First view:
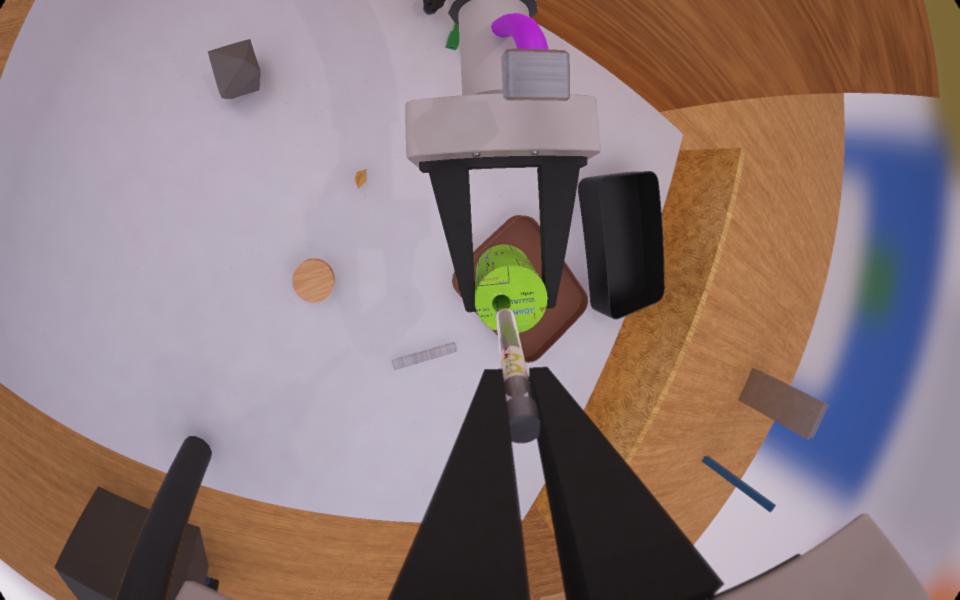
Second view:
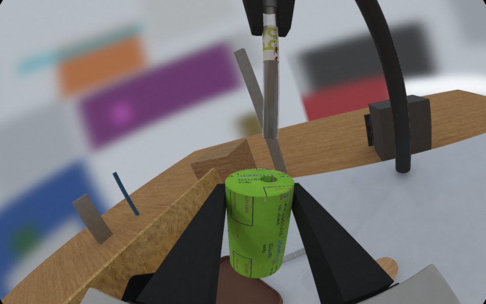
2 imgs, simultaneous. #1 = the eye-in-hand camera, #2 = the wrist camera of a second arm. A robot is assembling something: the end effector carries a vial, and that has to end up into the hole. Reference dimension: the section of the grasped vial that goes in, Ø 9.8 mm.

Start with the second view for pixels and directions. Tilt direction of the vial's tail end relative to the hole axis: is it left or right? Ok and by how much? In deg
0 degrees
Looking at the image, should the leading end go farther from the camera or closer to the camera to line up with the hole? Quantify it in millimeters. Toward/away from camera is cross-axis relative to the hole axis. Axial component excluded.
2.7 mm farther
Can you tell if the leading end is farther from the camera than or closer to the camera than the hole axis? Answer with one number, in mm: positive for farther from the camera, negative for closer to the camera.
-2.7
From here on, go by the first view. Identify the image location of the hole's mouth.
[501, 303]
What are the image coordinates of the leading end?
[505, 316]
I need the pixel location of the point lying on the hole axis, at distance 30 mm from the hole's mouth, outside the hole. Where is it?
[504, 322]
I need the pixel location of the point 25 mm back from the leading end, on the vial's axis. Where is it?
[508, 335]
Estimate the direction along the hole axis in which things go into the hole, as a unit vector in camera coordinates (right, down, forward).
[0.00, -0.32, 0.95]
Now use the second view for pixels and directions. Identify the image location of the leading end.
[270, 138]
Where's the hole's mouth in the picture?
[269, 178]
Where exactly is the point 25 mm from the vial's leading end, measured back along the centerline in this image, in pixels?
[271, 97]
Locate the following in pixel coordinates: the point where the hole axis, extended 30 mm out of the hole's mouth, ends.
[270, 133]
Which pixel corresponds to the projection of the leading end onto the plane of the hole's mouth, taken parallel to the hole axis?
[268, 180]
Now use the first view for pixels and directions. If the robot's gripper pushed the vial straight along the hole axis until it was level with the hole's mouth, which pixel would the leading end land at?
[502, 299]
